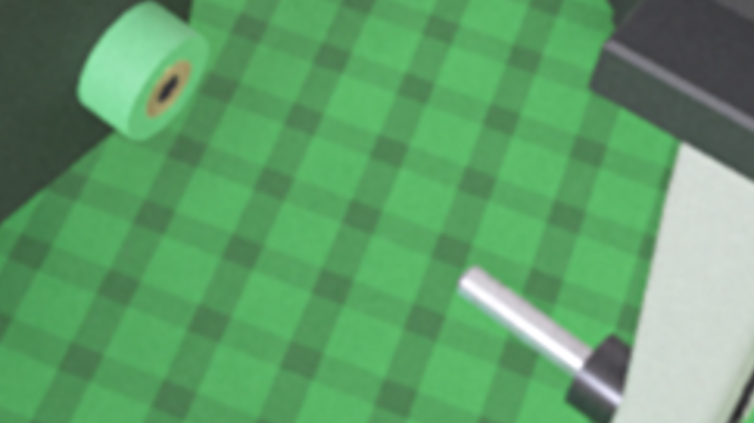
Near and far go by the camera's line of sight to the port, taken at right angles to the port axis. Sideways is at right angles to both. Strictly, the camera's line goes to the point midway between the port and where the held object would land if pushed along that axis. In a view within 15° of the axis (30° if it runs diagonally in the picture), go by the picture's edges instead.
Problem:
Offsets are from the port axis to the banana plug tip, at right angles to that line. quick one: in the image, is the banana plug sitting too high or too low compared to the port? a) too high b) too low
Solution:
a

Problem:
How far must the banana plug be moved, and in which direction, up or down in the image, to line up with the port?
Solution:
2.8 mm down
